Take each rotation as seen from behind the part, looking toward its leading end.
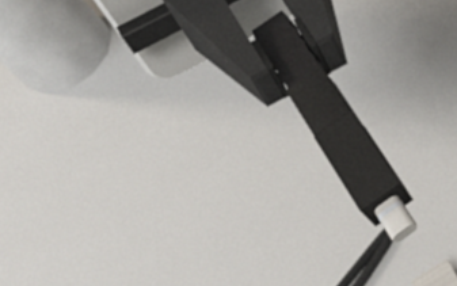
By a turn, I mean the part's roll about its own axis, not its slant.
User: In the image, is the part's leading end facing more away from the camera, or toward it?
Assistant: Toward
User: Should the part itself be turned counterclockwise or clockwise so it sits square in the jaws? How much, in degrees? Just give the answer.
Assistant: 9° counterclockwise
